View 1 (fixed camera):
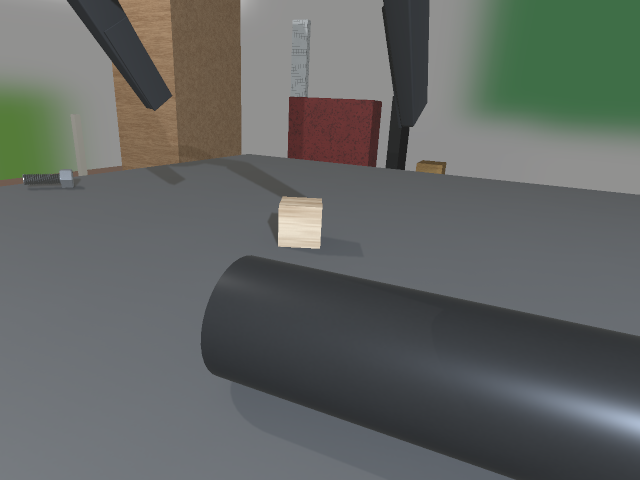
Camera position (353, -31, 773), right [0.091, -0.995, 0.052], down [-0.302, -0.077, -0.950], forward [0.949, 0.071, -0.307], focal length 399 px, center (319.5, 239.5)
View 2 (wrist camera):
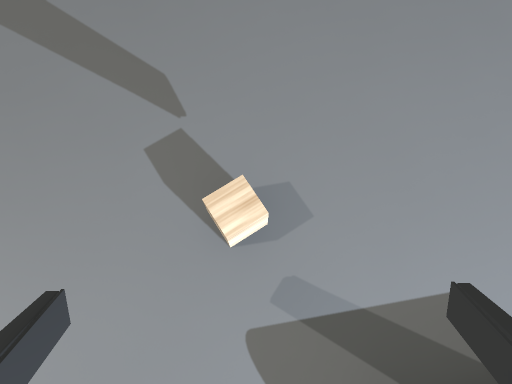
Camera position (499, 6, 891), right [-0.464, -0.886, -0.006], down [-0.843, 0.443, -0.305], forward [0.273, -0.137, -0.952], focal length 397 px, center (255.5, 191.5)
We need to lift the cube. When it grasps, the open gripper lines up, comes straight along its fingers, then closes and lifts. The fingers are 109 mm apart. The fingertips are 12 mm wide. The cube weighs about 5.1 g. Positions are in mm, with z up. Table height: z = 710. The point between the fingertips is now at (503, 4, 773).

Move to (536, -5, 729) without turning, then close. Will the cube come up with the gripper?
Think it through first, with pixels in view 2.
Open fingertips: (110, 226) and (370, 221)
Their height above the table: 19 mm
Way in: clear.
The fingers overlap it by 5 mm from their tips.
They meet a corner or a slope.
That's too steep for friction to hold.
Answer: No
